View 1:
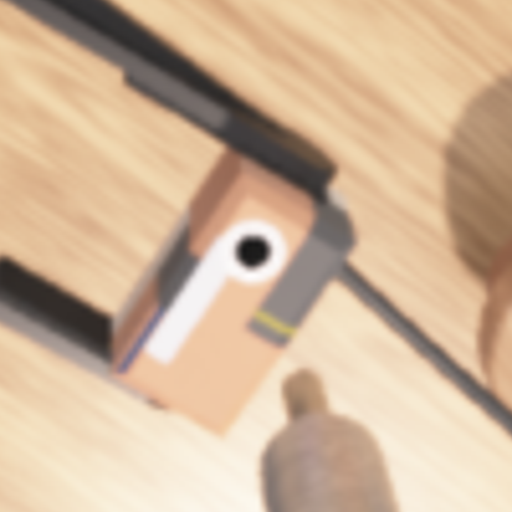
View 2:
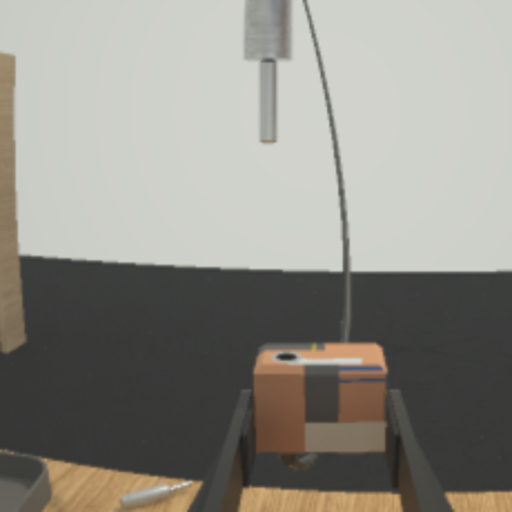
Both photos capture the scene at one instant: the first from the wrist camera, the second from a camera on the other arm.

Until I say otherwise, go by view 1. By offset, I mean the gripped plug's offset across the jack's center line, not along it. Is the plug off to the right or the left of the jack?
It's off to the right.

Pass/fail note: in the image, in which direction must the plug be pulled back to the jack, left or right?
Left

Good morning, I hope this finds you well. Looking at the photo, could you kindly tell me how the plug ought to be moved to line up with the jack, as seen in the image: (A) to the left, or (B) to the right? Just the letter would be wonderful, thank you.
A

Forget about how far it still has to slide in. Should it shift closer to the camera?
No
